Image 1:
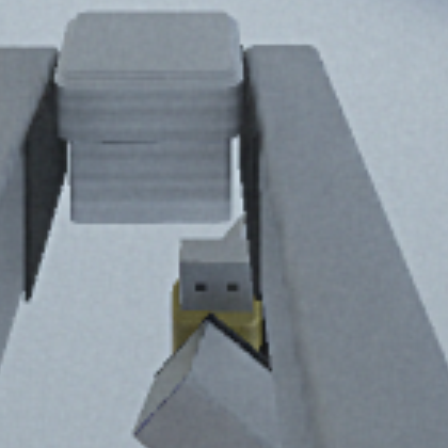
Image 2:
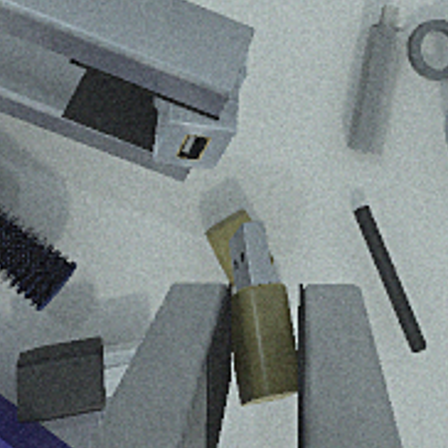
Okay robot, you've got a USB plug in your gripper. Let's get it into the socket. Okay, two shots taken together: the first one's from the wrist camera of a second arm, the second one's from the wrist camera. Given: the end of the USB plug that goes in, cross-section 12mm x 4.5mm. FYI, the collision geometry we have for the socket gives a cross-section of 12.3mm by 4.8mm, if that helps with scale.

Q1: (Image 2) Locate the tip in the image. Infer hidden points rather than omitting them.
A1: (245, 230)
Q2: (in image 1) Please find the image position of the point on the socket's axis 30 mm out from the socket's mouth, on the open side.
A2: (155, 357)
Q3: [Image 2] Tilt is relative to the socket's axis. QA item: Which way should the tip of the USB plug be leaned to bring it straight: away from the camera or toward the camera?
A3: The tip should be leaned 3° away from the camera.
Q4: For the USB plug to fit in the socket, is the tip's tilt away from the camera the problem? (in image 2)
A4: No
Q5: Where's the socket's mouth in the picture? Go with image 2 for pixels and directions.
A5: (192, 147)
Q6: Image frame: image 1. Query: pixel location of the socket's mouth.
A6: (152, 187)
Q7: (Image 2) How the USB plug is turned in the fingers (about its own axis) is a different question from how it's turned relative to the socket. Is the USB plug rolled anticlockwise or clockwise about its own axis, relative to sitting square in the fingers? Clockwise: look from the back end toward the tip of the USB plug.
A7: clockwise
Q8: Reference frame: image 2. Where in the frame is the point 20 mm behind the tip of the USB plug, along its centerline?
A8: (261, 337)
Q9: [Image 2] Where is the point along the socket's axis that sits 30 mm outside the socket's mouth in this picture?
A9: (179, 287)
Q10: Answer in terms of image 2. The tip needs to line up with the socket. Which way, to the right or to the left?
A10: left
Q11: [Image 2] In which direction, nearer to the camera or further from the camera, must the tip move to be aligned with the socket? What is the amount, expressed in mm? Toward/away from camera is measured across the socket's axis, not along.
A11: 7.3 mm further
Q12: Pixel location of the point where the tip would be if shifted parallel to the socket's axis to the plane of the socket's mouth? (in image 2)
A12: (250, 136)
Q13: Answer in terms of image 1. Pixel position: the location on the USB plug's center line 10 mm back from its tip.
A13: (216, 290)
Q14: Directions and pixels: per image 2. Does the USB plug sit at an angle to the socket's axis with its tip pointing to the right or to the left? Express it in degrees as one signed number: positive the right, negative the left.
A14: -11
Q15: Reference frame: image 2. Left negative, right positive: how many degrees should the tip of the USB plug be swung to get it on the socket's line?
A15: 11°
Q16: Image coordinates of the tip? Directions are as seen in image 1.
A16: (216, 250)
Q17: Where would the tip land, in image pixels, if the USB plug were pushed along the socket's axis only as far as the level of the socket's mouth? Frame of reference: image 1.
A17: (217, 139)
